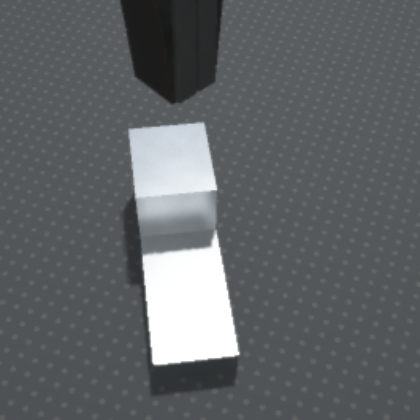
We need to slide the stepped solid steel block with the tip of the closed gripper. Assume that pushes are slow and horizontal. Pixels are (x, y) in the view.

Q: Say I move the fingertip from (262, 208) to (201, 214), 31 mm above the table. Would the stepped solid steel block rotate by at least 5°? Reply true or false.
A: false

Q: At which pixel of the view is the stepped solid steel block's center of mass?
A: (177, 227)

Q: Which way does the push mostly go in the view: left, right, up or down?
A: left
